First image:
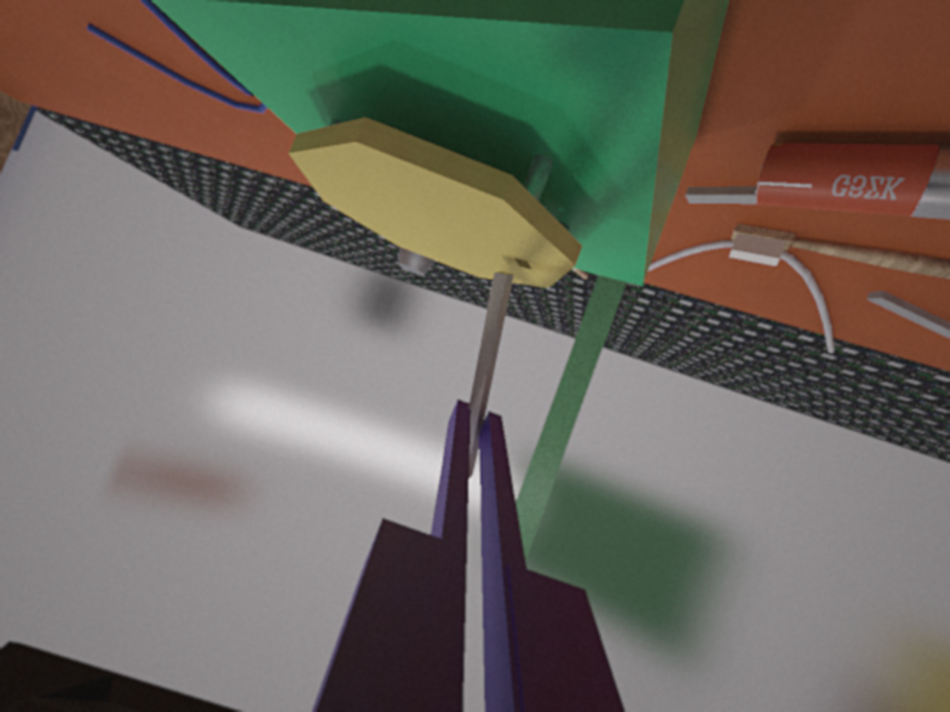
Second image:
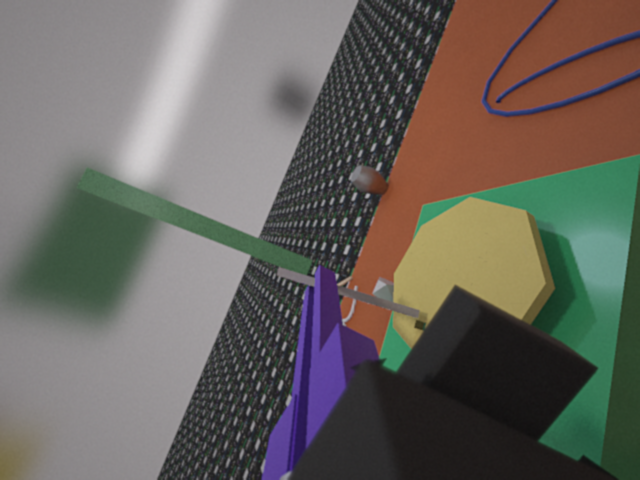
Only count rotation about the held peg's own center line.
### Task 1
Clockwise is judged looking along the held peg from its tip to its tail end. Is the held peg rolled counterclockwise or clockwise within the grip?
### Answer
clockwise
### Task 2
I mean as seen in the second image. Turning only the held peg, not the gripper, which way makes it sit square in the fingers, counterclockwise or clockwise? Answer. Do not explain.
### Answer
clockwise
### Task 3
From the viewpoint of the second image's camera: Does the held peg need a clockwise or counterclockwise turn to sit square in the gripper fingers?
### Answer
clockwise
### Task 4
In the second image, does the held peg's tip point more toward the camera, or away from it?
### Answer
away
